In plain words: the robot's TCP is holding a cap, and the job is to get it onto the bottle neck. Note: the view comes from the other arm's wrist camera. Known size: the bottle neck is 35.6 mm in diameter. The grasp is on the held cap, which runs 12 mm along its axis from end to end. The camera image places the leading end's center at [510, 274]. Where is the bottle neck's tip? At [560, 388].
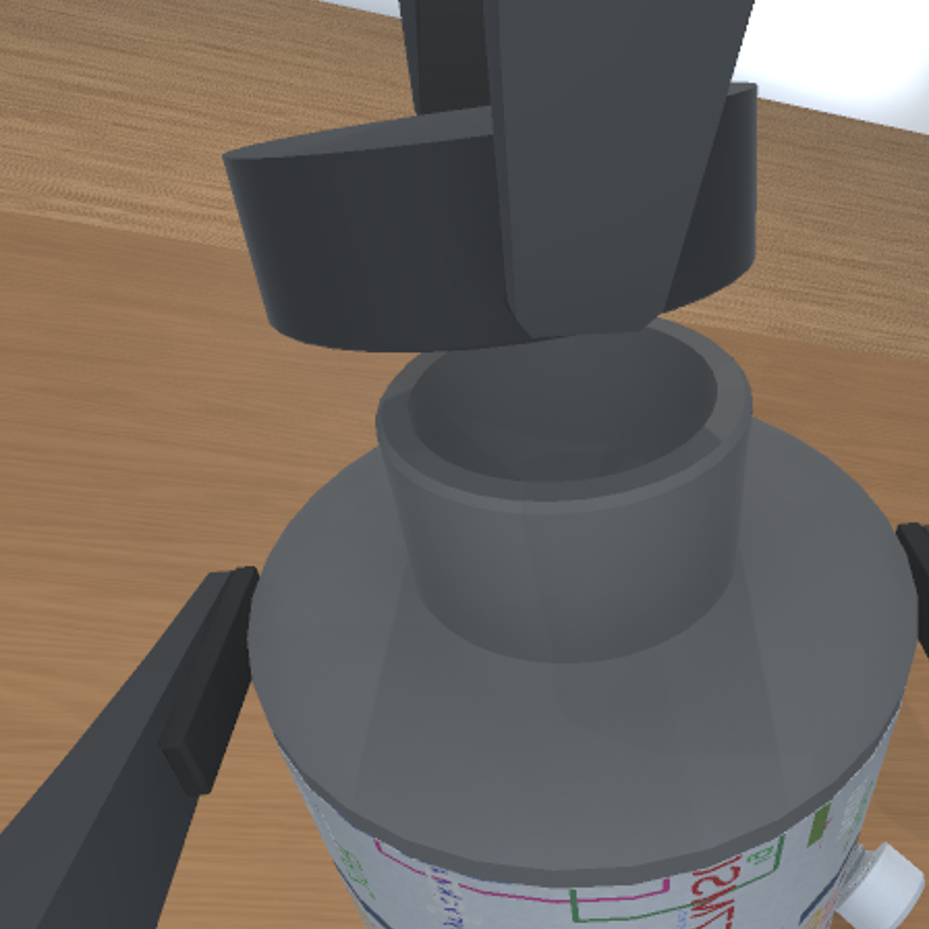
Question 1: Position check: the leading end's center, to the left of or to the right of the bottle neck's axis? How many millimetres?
Left, 3.6 mm
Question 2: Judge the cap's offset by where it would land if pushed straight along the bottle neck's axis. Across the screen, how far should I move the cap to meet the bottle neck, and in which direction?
3.6 mm to the right
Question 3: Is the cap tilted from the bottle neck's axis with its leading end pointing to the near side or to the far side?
Near side
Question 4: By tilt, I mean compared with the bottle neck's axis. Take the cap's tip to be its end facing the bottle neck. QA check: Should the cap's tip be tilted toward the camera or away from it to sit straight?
The tip should be tilted 10° away from the camera.
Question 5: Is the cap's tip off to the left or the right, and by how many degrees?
The right, 2°
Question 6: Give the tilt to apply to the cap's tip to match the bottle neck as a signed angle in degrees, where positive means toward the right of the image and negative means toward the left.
-2°
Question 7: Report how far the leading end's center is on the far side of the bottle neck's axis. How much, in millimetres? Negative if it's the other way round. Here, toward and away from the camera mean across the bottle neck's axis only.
-0.6
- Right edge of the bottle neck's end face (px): [740, 371]
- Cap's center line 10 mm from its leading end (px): [493, 147]
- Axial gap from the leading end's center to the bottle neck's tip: 11.9 mm
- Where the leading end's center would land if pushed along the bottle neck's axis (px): [523, 394]
